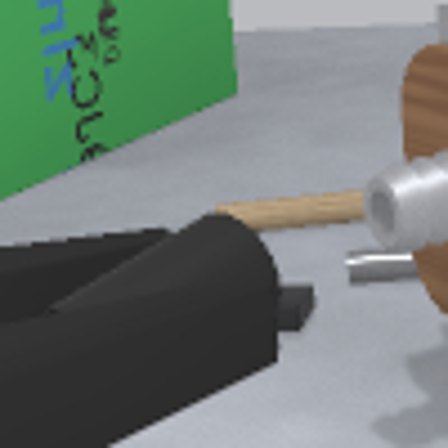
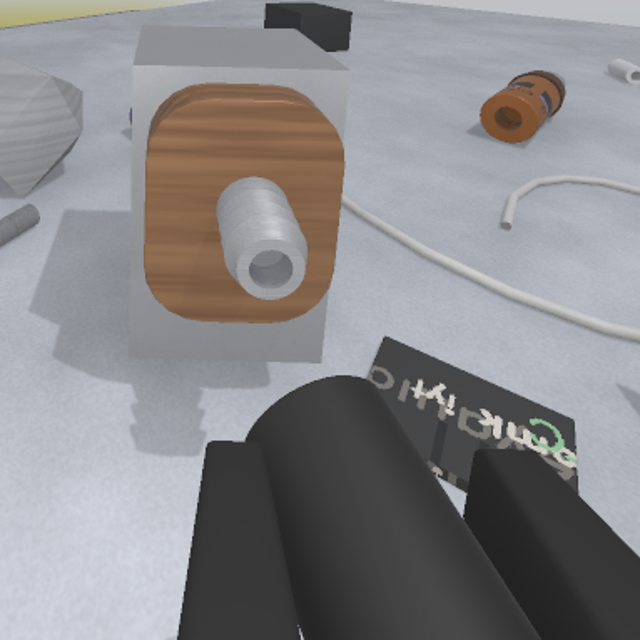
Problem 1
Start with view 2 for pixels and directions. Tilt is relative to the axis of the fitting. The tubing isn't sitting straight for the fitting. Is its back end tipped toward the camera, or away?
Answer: Away
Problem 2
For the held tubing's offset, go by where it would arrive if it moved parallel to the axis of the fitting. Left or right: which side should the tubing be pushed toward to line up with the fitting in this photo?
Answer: right
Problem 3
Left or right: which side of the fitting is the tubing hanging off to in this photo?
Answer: left
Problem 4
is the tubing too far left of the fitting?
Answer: yes
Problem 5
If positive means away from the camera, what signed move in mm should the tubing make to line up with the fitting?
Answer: -2.0 mm
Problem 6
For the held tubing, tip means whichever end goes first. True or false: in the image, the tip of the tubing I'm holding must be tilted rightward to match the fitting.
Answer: True
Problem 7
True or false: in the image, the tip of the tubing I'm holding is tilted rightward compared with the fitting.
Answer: False
